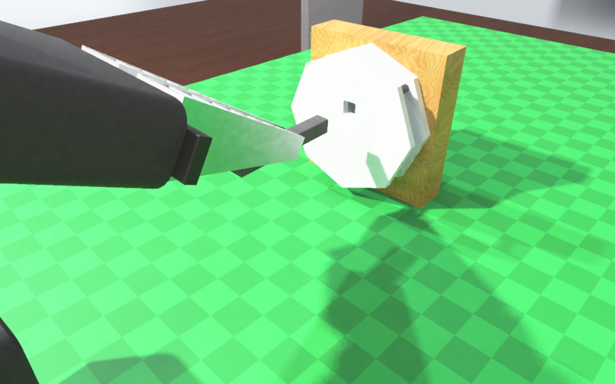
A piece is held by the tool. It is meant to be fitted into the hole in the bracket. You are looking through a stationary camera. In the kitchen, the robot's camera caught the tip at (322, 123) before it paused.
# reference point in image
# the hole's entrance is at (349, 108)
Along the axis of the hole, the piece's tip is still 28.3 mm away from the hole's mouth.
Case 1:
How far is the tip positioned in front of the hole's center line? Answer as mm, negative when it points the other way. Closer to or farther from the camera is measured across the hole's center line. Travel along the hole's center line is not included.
1
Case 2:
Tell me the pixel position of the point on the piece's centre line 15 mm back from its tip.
(305, 131)
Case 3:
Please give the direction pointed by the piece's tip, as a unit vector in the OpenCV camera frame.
[0.65, -0.41, 0.64]
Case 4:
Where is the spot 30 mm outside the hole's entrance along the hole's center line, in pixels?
(319, 123)
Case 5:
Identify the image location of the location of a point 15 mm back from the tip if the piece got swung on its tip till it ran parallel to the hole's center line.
(305, 131)
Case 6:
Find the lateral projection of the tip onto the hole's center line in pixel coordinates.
(320, 123)
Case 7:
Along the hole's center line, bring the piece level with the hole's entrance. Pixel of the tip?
(350, 109)
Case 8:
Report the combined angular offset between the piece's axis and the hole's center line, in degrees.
0.0°
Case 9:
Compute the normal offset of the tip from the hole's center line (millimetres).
1 mm
